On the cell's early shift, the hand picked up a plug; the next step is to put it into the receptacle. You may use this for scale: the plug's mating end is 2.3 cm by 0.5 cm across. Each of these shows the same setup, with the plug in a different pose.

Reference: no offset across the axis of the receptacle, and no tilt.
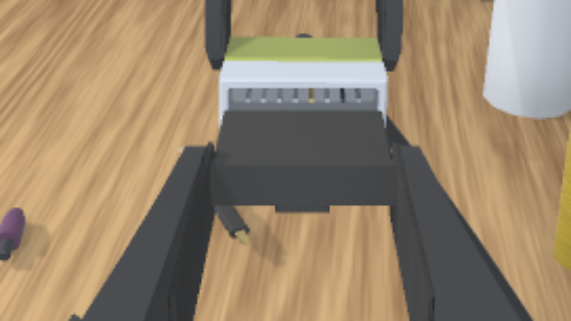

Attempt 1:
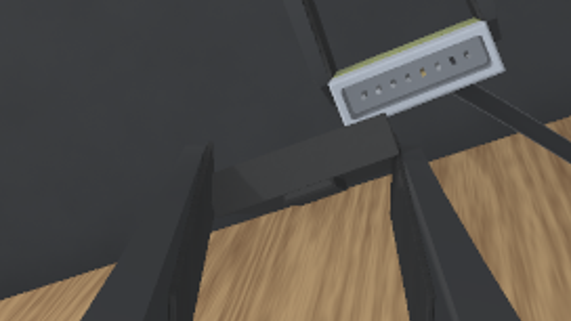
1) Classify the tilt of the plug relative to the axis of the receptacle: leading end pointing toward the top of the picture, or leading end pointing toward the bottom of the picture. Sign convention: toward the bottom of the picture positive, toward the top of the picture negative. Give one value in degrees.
15

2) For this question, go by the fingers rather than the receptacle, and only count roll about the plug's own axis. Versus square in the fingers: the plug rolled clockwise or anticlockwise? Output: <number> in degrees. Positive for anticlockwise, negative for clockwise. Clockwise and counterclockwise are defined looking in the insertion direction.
18

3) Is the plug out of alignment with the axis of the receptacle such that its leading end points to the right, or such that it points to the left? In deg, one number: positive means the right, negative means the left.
6
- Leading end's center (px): (327, 174)
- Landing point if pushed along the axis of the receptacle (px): (331, 163)
